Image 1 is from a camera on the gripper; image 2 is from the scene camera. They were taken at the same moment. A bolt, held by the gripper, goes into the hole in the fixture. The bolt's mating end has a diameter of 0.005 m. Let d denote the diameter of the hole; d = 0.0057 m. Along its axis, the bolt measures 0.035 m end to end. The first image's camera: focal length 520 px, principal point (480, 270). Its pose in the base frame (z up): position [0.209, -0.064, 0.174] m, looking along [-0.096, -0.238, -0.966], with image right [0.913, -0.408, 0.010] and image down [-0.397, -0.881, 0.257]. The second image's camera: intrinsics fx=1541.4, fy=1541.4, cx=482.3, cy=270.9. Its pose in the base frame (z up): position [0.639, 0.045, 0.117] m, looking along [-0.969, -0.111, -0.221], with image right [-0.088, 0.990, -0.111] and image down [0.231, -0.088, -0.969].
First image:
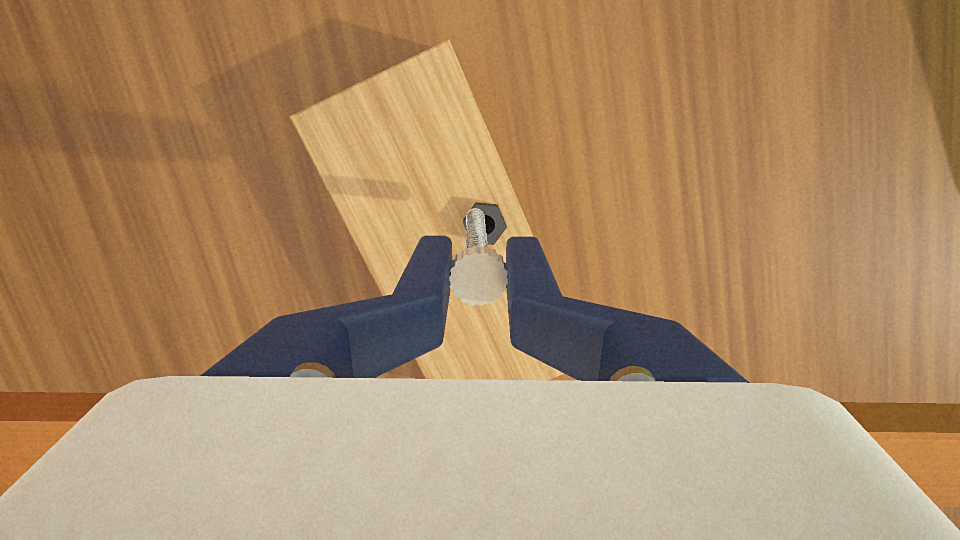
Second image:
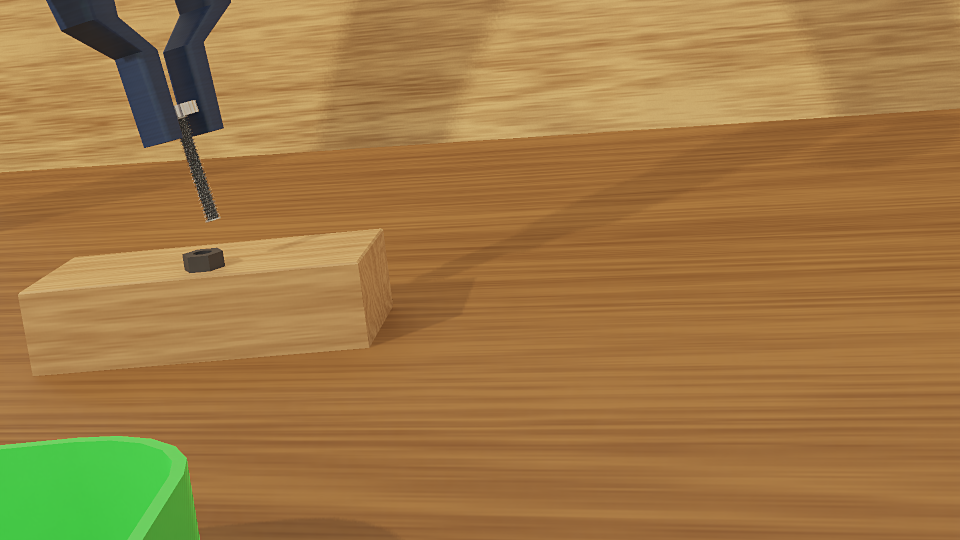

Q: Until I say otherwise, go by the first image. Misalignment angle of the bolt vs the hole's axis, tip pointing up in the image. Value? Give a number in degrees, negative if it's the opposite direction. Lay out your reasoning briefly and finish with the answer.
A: Tip at (475, 216)
30 mm back along its center line: (478, 268)
If it were straight, that would be at (475, 240)
The difference has a component of 28.8 px down in the image
At about 4.74 px/mm, that's 28.8 / 4.74 = 6.1 mm
Its rear end leans asin(6.1 / 30) = 12° that way, so its tip points up in the image
Final answer: +12
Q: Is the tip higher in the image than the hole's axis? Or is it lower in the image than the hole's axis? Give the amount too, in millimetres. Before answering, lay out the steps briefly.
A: Tip at (475, 216), hole at (485, 225)
Gap along the axis ≈ 9.2 mm
Pushed straight in, it lands at (475, 211)
Its miss has a component of 13.5 px up in the image
Scale that way ≈ 3.58 px/mm
Offset = 13.5 / 3.58 = 3.8 mm
Final answer: 3.8 mm higher
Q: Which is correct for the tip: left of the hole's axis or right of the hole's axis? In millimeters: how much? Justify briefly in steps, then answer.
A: Tip at (475, 216), hole at (485, 225)
Gap along the axis ≈ 9.2 mm
Pushed straight in, it lands at (475, 211)
Its miss has a component of 9.9 px left
Scale that way ≈ 3.6 px/mm
Offset = 9.9 / 3.6 = 2.8 mm
Final answer: 2.8 mm left
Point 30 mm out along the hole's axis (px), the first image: (487, 248)
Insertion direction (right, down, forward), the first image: [-0.01, -0.26, 0.97]
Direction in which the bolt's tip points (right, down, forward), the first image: [-0.03, -0.45, 0.89]
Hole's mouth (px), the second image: (202, 252)
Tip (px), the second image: (213, 220)
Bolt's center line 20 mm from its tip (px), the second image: (192, 155)
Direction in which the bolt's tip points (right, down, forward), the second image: [0.29, 0.95, 0.13]
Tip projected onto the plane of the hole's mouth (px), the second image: (218, 250)
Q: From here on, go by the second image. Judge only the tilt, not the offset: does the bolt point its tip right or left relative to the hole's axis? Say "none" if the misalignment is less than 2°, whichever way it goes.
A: Right
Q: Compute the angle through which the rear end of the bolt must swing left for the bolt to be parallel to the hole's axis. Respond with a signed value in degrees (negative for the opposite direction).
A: -10
